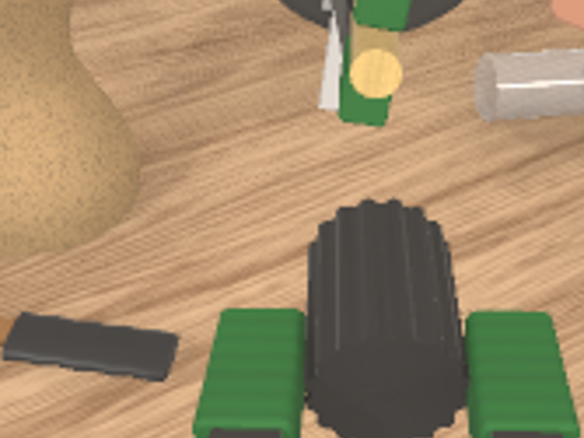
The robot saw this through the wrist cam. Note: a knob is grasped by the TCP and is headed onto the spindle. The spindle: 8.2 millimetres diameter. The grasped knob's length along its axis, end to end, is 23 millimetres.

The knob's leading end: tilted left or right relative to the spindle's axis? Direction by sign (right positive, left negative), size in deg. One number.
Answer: -1.5
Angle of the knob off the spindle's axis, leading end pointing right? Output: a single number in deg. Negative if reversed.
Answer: -1.5
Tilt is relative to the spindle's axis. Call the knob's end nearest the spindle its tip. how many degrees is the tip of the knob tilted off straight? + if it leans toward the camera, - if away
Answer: +3.7°
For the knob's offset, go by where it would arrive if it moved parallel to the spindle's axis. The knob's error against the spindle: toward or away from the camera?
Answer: Away
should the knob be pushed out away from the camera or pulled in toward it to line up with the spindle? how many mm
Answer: pulled in toward the camera, 2.7 mm
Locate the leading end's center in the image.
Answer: (378, 256)
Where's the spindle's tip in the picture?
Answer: (376, 74)
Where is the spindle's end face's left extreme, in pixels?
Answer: (350, 74)
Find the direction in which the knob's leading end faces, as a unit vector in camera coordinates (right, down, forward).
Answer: [-0.04, -0.67, 0.74]
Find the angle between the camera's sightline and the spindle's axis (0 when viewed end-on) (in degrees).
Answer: 23.7 degrees
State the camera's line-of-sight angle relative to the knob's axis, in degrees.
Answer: 38.7 degrees
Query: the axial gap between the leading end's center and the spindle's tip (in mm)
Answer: 46.6 mm
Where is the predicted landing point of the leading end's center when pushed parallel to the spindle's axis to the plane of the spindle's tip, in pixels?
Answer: (375, 90)
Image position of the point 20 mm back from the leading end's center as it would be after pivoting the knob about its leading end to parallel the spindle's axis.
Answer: (381, 367)
